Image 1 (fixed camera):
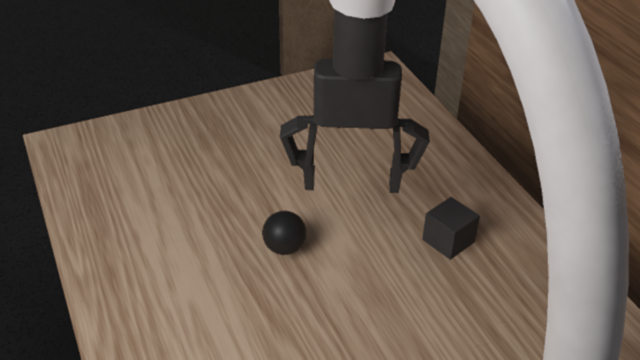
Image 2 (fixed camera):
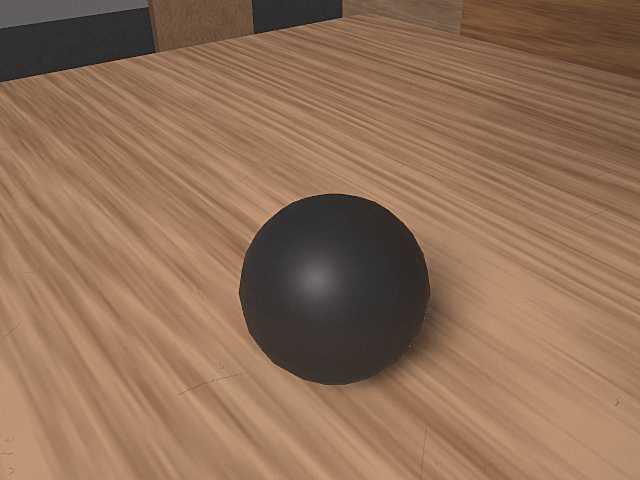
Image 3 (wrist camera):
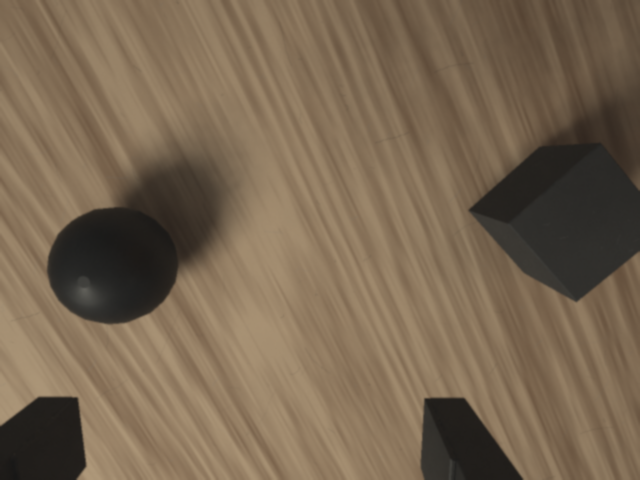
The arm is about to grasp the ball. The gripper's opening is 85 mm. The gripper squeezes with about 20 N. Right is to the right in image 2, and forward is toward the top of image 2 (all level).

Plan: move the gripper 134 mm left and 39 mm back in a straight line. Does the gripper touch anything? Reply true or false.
false
